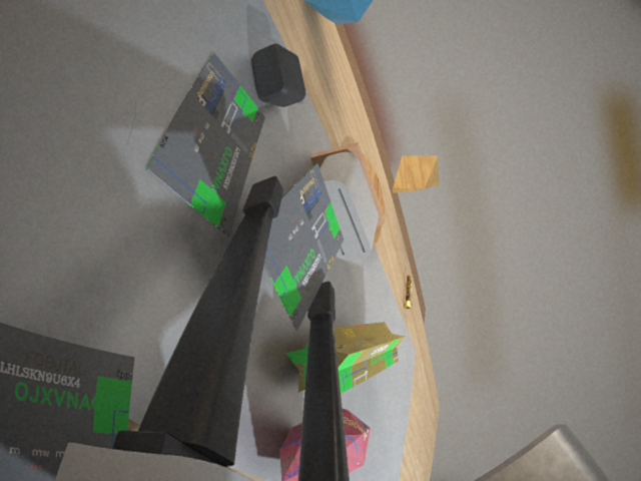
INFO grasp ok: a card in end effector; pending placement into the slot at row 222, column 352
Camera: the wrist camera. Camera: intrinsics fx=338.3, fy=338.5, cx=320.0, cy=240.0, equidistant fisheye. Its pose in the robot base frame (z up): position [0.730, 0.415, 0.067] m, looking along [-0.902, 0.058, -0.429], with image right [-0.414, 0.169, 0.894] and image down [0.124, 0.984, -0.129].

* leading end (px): (330, 203)
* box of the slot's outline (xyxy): [337, 189, 365, 251]
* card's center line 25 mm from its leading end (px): (318, 221)
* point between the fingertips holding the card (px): (297, 243)
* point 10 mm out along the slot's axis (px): (349, 231)
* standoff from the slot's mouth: 8.1 mm
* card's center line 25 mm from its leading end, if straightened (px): (320, 227)
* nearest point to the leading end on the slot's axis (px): (350, 229)
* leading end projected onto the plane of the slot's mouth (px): (333, 196)
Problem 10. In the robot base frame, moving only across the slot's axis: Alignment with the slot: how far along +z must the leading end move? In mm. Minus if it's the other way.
5.2
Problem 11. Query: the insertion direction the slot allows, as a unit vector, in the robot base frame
[-0.84, -0.54, 0.00]
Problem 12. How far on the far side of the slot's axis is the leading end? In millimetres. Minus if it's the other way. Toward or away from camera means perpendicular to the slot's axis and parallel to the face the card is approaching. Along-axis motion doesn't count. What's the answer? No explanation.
-15.4
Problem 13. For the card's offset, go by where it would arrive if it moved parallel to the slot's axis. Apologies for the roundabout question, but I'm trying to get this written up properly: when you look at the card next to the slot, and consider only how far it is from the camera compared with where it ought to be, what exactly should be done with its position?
Move it farther from the camera
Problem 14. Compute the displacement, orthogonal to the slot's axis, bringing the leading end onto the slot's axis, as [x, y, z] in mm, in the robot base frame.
[-12.4, 19.1, 5.2]
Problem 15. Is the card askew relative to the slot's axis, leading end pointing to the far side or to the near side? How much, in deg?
8° to the far side
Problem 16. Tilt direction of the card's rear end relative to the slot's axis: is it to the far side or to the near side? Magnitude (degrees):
8° to the near side
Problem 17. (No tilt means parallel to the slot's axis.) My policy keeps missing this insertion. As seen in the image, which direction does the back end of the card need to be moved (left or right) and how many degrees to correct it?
Right, 5 degrees
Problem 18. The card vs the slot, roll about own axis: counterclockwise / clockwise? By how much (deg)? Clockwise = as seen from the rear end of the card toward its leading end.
0°
